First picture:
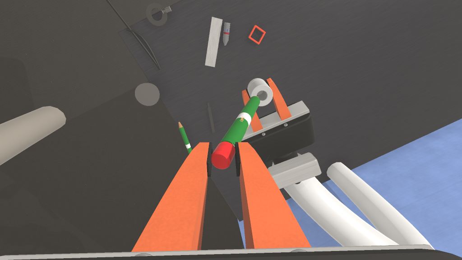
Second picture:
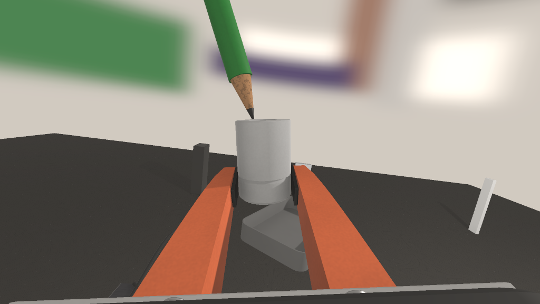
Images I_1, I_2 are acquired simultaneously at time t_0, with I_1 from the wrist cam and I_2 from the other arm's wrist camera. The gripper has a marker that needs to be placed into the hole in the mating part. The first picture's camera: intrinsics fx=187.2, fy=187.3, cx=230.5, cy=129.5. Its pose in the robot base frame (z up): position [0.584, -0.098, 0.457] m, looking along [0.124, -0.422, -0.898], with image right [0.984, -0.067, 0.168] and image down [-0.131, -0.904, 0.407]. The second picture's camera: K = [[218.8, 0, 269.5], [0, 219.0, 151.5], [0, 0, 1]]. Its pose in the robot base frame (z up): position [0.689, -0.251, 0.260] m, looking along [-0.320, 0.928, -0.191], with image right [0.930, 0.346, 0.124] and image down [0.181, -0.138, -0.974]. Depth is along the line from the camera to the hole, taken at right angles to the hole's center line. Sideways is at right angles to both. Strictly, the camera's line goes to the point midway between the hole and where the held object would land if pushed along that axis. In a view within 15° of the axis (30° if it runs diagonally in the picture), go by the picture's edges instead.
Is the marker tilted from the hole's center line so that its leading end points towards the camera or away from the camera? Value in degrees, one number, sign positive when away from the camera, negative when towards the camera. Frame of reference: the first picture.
11
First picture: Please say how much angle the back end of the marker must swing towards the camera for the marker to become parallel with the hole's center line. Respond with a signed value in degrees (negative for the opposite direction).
-11
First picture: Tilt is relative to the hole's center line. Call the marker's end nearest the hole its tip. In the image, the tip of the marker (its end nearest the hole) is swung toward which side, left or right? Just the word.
right
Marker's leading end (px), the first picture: [257, 96]
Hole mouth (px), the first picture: [261, 96]
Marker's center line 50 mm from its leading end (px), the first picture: [249, 110]
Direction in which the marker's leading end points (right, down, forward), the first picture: [0.28, -0.42, 0.86]
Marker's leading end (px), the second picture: [253, 118]
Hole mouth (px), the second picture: [263, 119]
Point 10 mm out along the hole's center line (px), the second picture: [262, 97]
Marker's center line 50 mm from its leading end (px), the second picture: [221, 14]
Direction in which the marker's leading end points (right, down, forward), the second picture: [0.29, 0.96, 0.03]
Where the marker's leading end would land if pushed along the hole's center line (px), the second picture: [253, 120]
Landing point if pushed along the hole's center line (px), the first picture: [257, 96]
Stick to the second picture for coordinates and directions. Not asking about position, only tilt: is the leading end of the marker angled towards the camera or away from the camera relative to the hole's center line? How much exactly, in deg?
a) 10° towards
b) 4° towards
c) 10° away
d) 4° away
a
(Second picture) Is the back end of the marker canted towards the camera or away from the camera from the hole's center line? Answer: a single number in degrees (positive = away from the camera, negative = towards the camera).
10
